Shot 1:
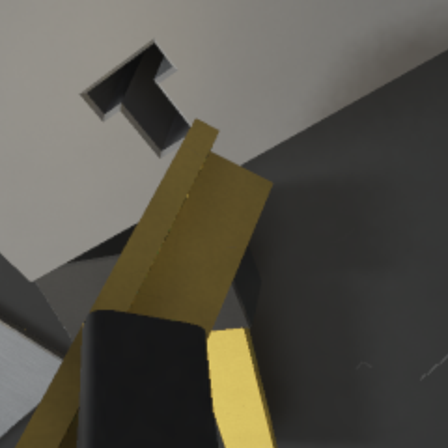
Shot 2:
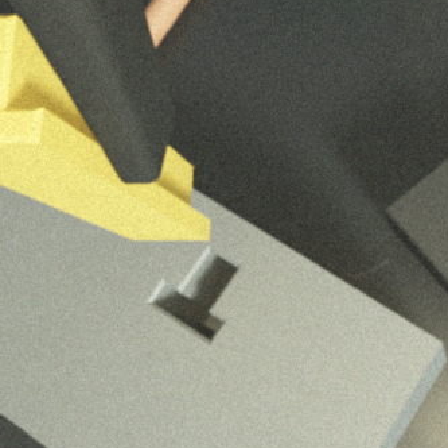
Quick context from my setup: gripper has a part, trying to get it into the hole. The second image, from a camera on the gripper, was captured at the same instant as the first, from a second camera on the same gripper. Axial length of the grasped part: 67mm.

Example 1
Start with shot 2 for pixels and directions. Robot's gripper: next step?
Tilt the part's tail end 4° left and 6° toward the top of the picture, pivoting on its tip. Twist it 32° clockwise, as seen from its tail end. Move the part 0.26 cm right and 1.50 cm toward the bottom of the picture. Then guide it straight in.
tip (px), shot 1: (223, 174)
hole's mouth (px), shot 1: (148, 108)
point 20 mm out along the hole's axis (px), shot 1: (118, 180)
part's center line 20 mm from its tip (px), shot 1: (183, 258)
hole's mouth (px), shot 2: (201, 289)
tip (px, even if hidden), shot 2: (174, 203)
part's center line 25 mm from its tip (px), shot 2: (125, 172)
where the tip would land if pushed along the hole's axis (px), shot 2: (195, 220)
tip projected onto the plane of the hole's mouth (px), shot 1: (236, 131)
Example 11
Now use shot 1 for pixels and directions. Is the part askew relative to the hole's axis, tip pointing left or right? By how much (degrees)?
6° right
